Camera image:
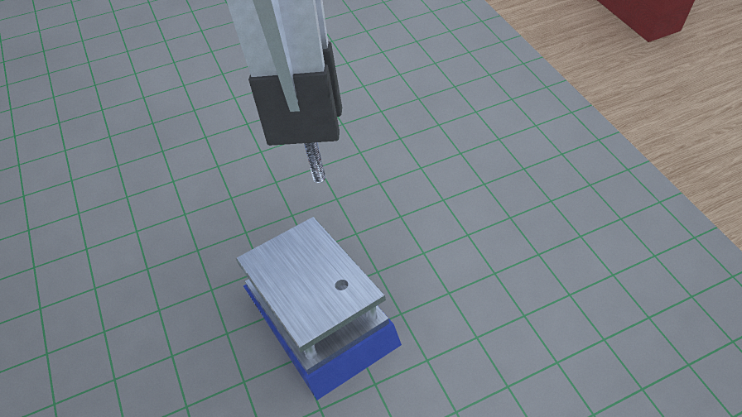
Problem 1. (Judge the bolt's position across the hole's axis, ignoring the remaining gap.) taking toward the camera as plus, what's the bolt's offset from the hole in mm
-3.4 mm
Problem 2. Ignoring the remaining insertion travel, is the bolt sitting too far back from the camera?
Yes.
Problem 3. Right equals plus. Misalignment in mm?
0.7 mm
